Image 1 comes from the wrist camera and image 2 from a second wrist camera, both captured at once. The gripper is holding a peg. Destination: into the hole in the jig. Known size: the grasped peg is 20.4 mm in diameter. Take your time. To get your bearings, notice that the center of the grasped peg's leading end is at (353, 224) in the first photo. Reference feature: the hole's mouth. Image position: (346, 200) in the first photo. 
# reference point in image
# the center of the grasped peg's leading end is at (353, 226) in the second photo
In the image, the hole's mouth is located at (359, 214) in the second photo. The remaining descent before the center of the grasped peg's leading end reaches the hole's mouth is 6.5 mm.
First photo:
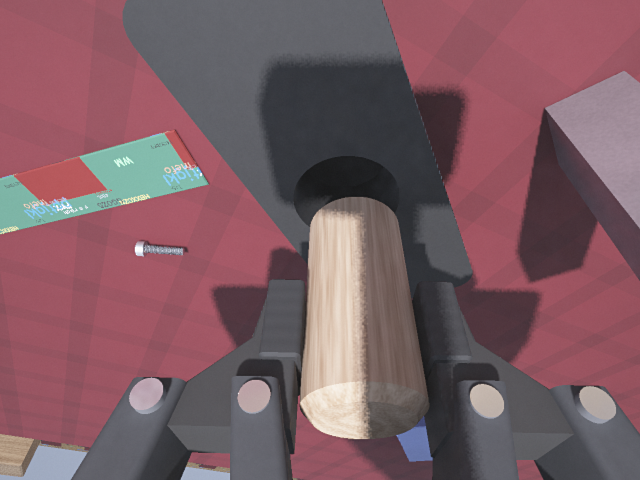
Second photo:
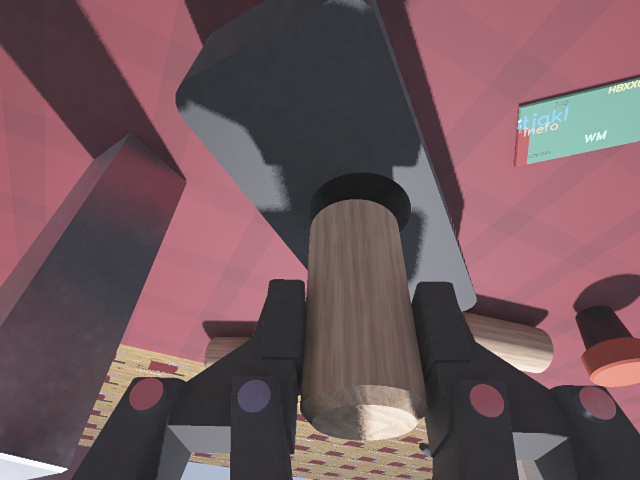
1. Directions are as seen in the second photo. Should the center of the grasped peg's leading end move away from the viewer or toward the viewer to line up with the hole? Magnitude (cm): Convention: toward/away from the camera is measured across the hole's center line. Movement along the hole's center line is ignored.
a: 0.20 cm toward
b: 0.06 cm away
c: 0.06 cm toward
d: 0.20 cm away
d
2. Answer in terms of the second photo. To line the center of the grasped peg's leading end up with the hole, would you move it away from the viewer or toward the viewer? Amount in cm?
away, 0.20 cm
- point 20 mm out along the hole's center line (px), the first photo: (348, 263)
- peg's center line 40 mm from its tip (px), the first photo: (362, 394)
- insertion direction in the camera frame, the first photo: [0.02, -0.72, 0.69]
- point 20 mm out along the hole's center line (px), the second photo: (363, 277)
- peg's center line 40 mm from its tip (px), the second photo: (362, 396)
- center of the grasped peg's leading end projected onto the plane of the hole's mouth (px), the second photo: (352, 208)
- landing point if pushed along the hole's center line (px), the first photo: (352, 206)
